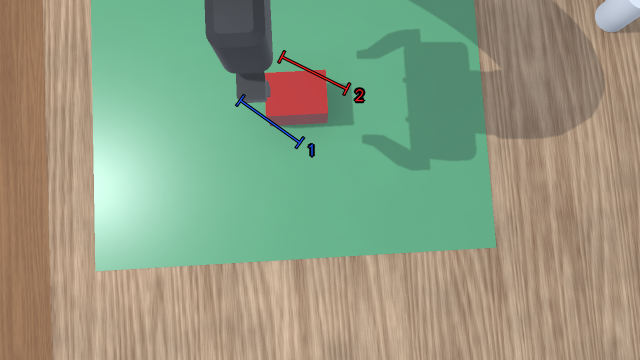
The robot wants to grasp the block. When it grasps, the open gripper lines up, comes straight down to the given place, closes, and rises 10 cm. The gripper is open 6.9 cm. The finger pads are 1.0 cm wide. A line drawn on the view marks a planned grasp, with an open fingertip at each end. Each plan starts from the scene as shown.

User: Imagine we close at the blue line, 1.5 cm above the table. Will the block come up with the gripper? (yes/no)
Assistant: no

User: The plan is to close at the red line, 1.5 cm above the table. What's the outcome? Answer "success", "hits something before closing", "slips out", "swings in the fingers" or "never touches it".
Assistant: slips out
